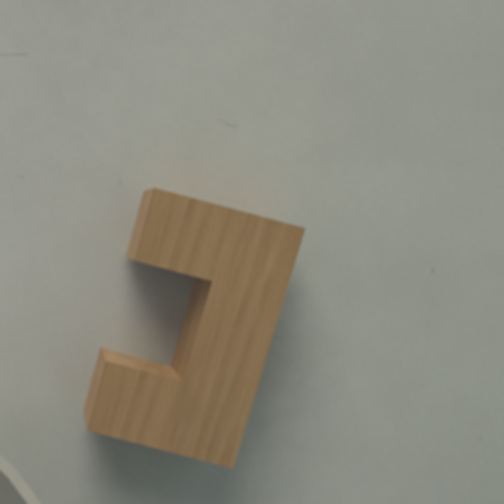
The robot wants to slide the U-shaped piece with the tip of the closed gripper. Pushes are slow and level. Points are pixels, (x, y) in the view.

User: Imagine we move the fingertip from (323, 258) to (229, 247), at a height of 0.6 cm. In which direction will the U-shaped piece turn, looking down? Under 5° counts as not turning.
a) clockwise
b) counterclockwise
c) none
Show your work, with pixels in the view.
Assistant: In the view, it goes mostly left.
The center of mass is at (196, 327). Projected to the push's height, it's at (192, 324).
The push's line passes above the center of mass.
Pushing left, above the center of mass, turns it counterclockwise.
Answer: b
